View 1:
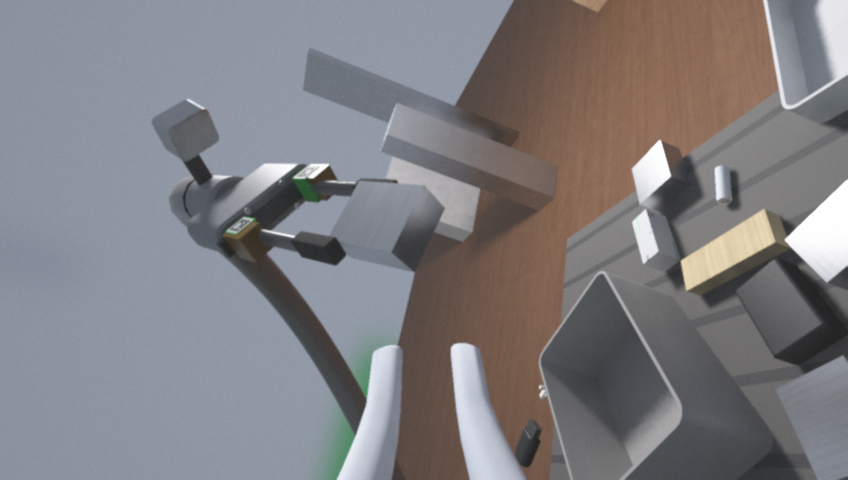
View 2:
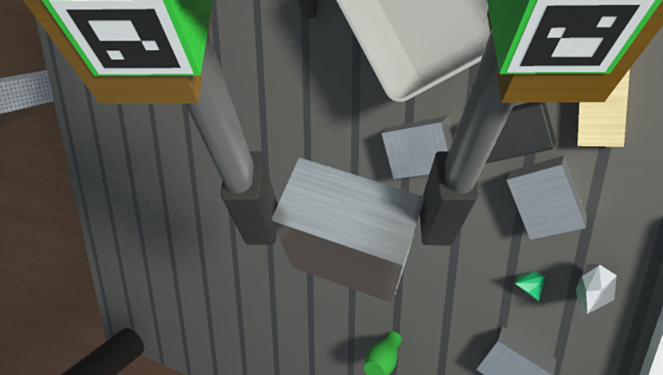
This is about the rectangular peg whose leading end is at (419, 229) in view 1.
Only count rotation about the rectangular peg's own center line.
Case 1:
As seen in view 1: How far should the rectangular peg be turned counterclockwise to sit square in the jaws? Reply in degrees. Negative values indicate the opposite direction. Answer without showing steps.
-20
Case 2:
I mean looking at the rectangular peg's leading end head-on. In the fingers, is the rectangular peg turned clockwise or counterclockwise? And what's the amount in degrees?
20° counterclockwise
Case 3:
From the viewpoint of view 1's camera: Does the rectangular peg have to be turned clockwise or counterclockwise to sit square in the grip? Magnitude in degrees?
20° clockwise
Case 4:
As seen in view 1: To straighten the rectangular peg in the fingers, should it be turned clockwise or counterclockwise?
clockwise
